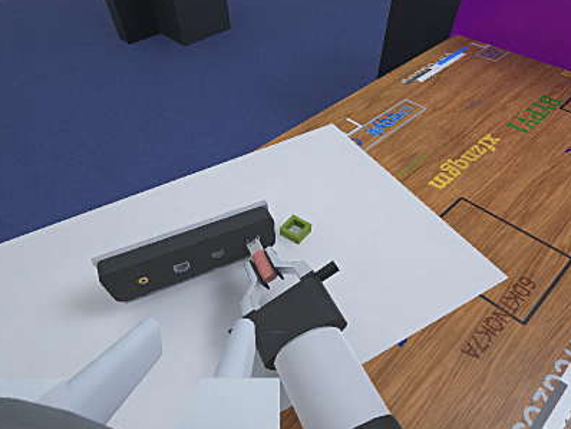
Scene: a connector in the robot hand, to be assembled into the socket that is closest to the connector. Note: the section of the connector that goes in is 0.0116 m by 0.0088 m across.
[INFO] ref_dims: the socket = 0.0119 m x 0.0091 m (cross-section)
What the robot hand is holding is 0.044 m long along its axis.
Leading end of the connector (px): (253, 243)
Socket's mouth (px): (252, 241)
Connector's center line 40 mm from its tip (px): (268, 274)
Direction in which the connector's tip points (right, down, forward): [-0.40, -0.77, 0.50]
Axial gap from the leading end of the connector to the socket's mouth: 2.4 mm
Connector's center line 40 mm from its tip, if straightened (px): (269, 273)
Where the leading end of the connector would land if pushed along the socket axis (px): (252, 241)

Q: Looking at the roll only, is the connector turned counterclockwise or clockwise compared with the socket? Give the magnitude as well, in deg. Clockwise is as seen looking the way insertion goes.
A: Hard to tell from this view: probably between 10° counterclockwise and 55° counterclockwise. I'd look again from closer, or from another side.
